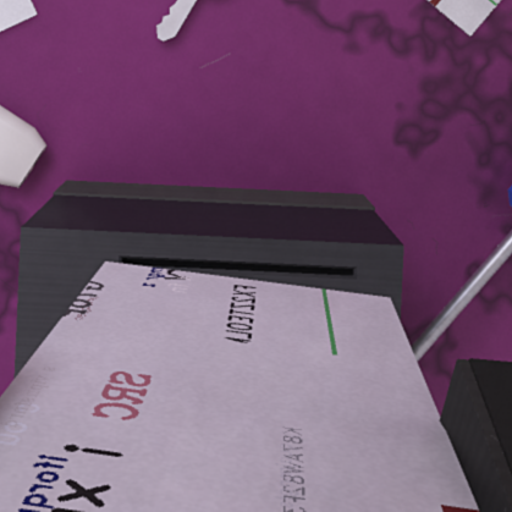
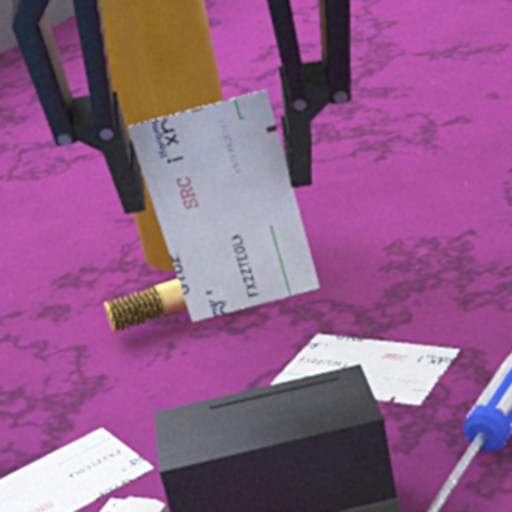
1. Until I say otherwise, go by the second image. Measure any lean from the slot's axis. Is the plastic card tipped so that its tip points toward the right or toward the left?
Its tip points toward the right.
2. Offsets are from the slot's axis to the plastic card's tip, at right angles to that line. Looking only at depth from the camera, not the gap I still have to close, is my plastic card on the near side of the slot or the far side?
It's on the far side.
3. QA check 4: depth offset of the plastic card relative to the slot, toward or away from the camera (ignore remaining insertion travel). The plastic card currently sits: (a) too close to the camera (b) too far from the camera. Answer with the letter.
b
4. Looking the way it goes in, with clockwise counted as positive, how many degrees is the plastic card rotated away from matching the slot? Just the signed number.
+3
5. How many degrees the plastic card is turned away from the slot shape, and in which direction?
3° clockwise
